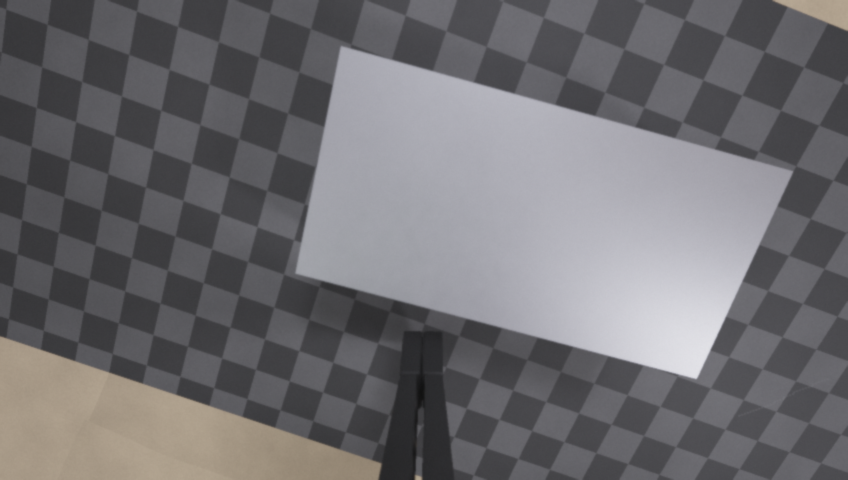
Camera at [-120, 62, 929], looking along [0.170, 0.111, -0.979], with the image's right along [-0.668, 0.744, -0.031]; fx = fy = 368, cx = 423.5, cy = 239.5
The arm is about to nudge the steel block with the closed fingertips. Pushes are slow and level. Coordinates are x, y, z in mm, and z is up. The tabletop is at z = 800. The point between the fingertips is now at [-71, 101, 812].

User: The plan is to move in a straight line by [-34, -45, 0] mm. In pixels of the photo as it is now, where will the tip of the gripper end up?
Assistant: [390, 186]

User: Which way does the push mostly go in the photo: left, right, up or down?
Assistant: up

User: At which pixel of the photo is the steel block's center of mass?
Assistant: [516, 214]

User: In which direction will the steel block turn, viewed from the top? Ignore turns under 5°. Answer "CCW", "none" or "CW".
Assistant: CW
